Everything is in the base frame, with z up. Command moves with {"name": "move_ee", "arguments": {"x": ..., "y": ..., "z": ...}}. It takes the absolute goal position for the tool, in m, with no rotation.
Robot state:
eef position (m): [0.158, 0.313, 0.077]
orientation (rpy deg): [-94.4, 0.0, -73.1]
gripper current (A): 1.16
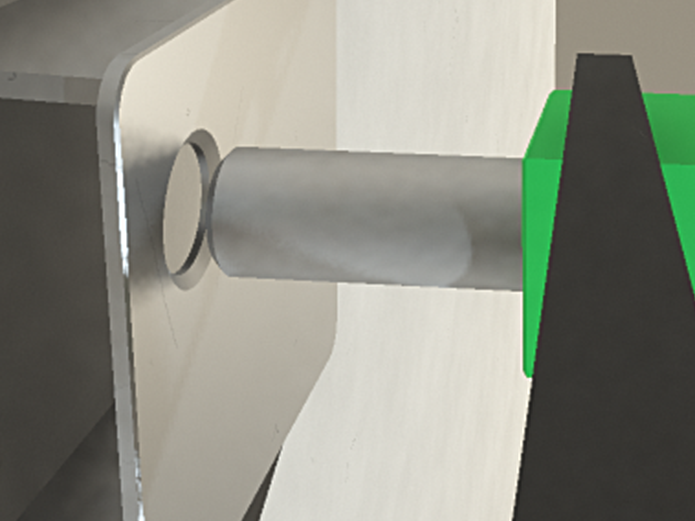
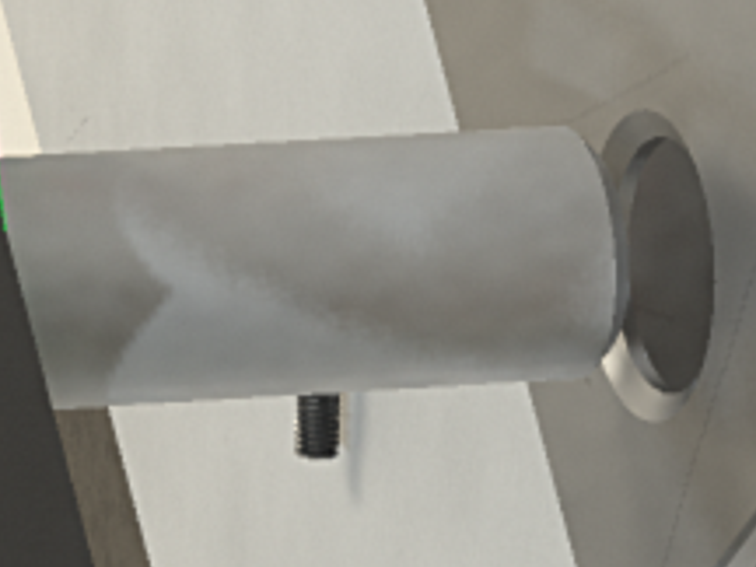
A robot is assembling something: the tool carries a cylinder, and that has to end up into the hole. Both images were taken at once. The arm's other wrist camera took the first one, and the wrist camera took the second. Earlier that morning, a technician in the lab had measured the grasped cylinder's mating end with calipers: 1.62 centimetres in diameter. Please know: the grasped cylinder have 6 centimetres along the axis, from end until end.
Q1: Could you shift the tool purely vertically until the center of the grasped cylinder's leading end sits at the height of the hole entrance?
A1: {"name": "move_ee", "arguments": {"x": 0.158, "y": 0.313, "z": 0.073}}
